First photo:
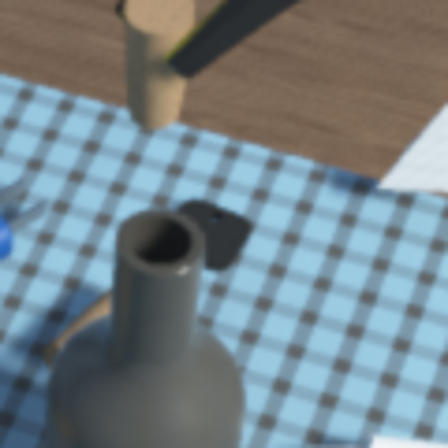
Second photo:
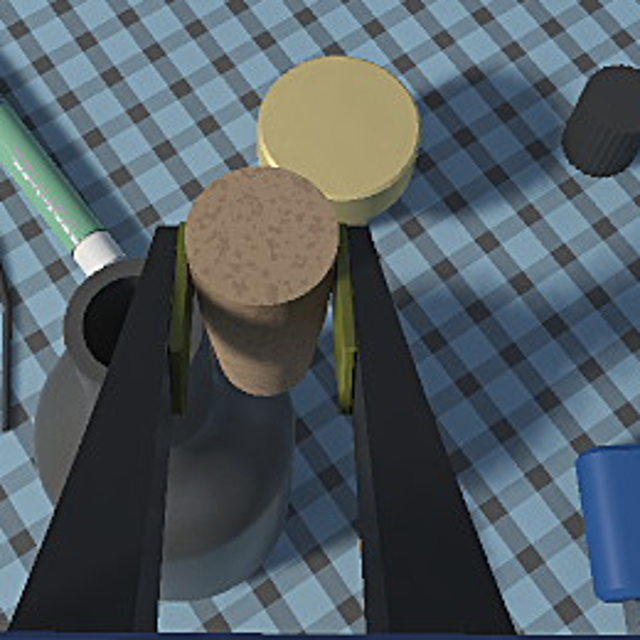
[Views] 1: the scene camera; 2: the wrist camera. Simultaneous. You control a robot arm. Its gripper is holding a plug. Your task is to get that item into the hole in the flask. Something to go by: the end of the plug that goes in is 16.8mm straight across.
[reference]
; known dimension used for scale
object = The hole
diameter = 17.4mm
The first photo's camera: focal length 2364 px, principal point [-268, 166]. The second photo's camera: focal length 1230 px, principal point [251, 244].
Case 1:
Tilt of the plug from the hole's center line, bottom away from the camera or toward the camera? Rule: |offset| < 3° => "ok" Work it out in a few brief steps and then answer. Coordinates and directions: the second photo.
If it were straight, the plug would be seen about 18° from end-on
It's seen about 20° from end-on
Its top leans 20 - 18 = 2° away from the camera, so its bottom points toward the camera
Answer: ok
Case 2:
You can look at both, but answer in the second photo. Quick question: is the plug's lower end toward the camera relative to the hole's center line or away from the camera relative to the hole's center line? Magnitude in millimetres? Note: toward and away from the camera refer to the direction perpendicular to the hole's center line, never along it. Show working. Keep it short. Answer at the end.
The second photo: bottom at [265, 350], hole at [134, 324]
The first photo: bottom at [153, 110], hole at [159, 240]
Let g be the gap along the axis, d the offset away from the second photo's camera, and s the offset to the right in the second photo
s ≈ 19.4 mm
In the second photo it looks -8.9 mm out along the axis: 0.35 g + 0.93 d - 0.13 s = -8.9
In the first photo it looks 35.0 mm out along the axis: 0.65 g - 0.59 d + 0.48 s = 35.0
Solving: g = 24.8 mm, d = -16.2 mm
Answer: Toward, 16.2 mm
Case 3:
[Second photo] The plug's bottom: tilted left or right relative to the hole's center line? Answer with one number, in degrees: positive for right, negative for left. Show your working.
Bottom at [265, 350]
30 mm back along its center line: [262, 266]
If it were straight, that would be at [266, 273]
The difference has a component of 2.4 px left
At about 8.18 px/mm, that's 2.4 / 8.18 = 0.3 mm
Its top leans asin(0.3 / 30) = 1° that way, so its bottom points right
Answer: 1
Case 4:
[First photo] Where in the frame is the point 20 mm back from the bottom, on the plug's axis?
[156, 60]
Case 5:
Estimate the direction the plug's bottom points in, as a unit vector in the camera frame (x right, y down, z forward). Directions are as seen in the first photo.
[0.09, 0.65, 0.76]
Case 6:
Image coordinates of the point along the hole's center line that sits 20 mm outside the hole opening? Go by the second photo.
[121, 280]
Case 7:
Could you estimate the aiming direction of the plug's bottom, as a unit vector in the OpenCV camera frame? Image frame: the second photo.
[0.02, 0.42, 0.91]
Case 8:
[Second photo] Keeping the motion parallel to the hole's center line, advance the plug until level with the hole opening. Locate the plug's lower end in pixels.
[265, 398]
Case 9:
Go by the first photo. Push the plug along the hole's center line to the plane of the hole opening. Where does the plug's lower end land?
[148, 171]
